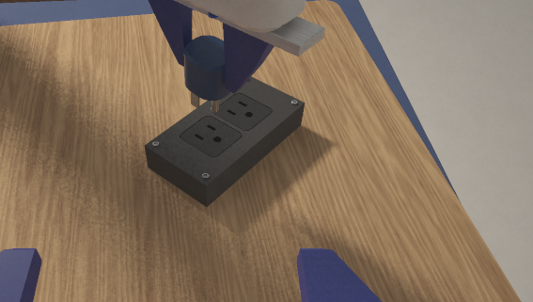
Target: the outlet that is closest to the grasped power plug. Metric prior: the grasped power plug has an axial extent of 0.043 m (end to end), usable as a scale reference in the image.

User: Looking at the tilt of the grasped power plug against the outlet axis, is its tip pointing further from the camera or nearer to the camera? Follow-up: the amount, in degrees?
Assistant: 8° further

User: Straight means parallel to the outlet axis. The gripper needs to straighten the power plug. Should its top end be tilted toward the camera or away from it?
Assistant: away

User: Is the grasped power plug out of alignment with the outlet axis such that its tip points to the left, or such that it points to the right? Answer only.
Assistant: Left

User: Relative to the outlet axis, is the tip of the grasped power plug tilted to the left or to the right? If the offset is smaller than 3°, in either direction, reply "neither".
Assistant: neither

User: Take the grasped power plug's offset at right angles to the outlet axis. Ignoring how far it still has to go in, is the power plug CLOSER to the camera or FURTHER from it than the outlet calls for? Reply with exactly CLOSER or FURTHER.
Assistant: CLOSER

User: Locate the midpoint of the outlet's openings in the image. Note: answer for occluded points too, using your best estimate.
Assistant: x=210, y=135

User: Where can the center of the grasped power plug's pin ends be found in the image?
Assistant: x=208, y=105

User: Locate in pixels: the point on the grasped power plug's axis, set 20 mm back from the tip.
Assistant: x=208, y=81

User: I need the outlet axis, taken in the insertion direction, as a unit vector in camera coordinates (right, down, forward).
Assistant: [0.02, 0.63, 0.77]

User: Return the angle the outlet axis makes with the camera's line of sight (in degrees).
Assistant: 48

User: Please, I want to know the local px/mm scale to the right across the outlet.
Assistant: 1.5

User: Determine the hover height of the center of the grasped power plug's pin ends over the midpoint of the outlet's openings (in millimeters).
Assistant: 28.2

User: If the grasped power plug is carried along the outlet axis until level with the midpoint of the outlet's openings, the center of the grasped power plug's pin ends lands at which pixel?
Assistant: x=208, y=138
